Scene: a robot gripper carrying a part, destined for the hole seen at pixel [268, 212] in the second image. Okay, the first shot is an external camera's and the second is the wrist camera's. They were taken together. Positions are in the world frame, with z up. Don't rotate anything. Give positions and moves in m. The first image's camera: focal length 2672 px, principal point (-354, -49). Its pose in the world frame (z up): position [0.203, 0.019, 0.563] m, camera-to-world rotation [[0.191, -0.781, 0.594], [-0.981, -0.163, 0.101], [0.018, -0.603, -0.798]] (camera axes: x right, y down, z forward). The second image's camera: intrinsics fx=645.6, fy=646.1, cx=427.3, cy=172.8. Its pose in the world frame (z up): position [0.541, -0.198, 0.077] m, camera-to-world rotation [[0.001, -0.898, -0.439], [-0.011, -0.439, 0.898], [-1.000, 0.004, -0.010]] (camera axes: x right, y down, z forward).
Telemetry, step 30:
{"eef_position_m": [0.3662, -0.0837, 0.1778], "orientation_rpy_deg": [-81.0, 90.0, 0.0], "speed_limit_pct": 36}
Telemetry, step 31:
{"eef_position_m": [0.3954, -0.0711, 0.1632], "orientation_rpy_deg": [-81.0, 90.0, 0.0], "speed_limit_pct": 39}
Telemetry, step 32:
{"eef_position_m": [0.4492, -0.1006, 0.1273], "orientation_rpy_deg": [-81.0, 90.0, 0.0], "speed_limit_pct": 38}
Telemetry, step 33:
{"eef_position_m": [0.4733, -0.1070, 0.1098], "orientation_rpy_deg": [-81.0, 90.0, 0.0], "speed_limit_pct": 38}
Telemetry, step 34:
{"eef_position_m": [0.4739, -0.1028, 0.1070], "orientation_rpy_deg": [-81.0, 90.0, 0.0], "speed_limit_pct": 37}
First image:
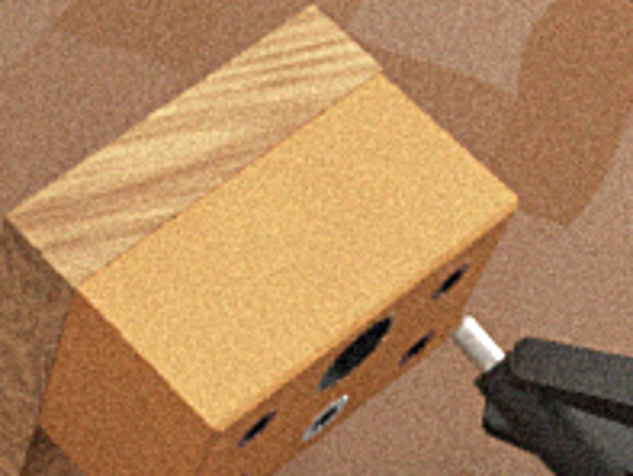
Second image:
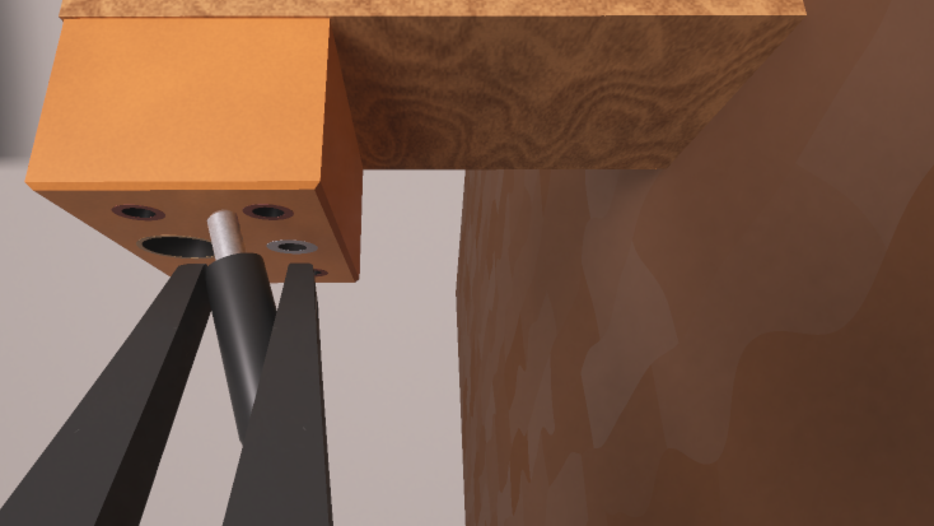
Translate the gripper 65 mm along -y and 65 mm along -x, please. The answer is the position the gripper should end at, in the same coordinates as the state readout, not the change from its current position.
[0.4089, -0.1678, 0.1070]

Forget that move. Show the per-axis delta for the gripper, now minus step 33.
[0.0006, 0.0042, -0.0028]

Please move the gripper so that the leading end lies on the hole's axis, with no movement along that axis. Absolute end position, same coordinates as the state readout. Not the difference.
[0.4697, -0.0990, 0.0997]
